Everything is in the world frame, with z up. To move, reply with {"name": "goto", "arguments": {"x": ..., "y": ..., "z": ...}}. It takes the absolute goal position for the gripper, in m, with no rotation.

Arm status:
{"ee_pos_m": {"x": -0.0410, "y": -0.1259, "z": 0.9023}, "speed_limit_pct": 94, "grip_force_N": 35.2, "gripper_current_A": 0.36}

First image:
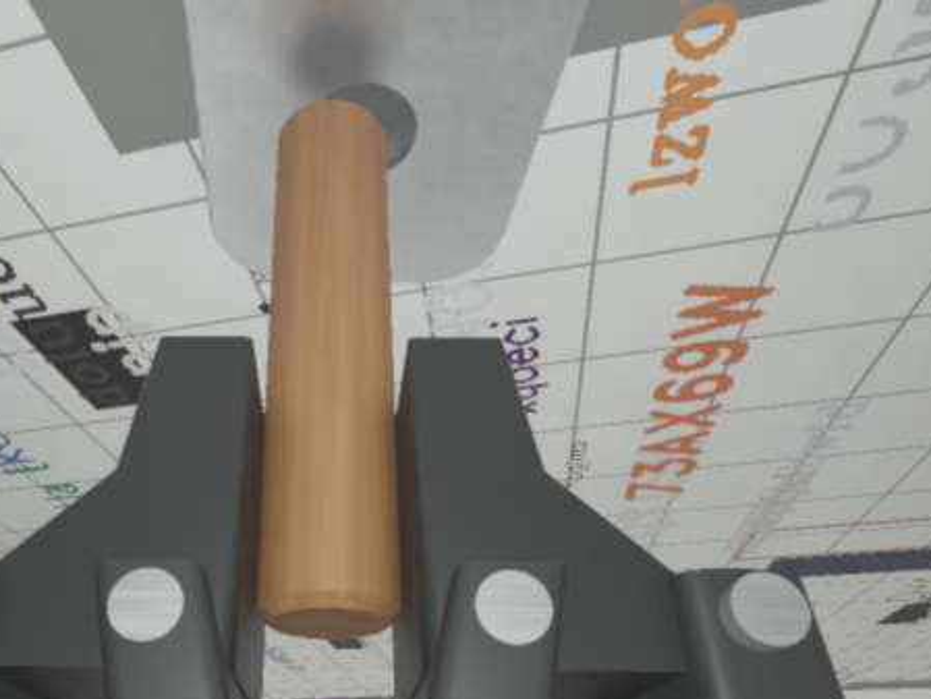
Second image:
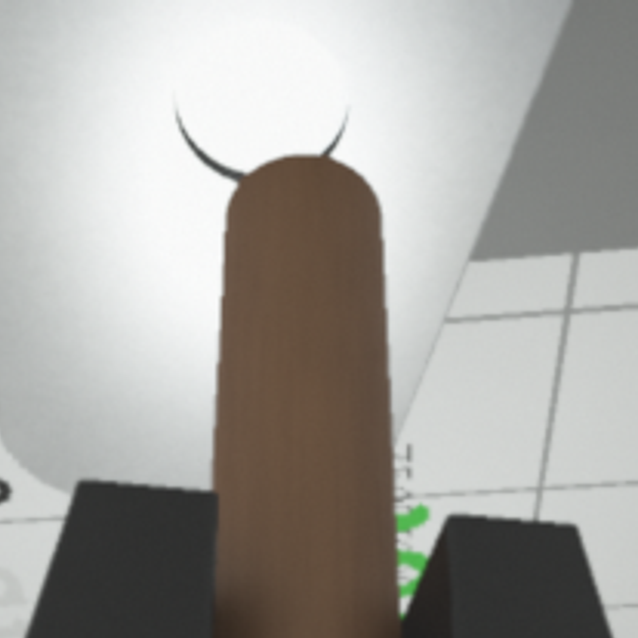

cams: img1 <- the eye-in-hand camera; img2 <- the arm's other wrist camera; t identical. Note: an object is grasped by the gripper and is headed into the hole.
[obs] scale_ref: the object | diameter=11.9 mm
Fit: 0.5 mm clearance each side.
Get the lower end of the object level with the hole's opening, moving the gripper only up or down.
{"name": "goto", "arguments": {"x": -0.0410, "y": -0.1259, "z": 0.8963}}
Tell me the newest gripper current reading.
0.36 A
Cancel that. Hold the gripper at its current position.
{"name": "goto", "arguments": {"x": -0.0410, "y": -0.1259, "z": 0.9023}}
